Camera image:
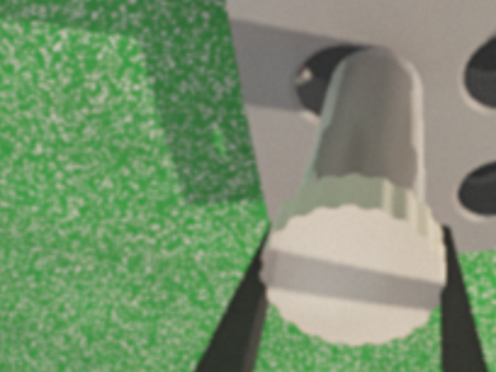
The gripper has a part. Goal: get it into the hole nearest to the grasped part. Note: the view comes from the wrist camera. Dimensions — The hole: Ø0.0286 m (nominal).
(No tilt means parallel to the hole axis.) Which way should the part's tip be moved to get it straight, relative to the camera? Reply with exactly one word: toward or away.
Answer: toward
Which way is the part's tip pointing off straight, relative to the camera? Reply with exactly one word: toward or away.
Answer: away
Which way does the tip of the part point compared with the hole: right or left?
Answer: Right
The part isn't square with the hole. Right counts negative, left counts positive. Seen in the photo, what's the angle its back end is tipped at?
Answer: 6°
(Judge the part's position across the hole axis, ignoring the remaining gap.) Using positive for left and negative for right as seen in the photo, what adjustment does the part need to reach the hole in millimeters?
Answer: +9.4 mm
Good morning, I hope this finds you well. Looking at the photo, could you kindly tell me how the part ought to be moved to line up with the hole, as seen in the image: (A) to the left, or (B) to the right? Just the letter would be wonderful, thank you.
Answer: A
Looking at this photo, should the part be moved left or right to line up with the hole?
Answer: It should be moved left.
